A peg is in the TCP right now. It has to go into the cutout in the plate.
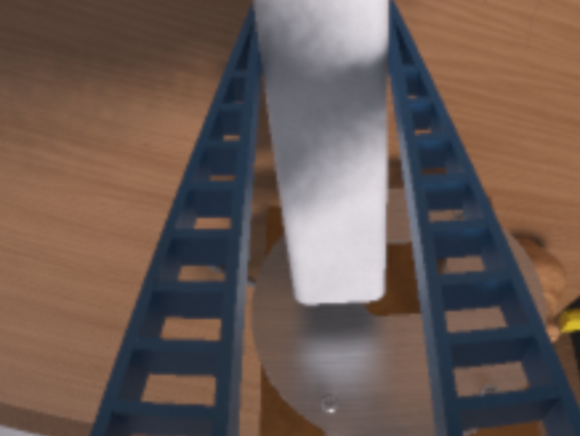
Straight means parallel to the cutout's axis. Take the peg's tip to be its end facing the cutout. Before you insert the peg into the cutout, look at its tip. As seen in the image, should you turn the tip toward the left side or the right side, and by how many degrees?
The left side, 2 degrees

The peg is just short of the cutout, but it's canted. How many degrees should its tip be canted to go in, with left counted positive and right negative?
+2°

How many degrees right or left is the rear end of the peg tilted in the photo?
2° left.

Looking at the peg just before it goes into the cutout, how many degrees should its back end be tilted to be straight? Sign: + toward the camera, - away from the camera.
+7°

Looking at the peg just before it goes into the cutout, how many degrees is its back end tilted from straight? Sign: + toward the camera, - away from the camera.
-7°

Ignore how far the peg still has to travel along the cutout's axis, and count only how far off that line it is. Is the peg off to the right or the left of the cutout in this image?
The left

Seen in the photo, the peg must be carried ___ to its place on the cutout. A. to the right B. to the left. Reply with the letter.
A

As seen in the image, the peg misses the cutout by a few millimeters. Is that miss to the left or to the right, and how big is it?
To the left, 22 mm

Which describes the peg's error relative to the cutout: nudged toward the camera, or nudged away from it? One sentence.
It's nudged toward the camera.
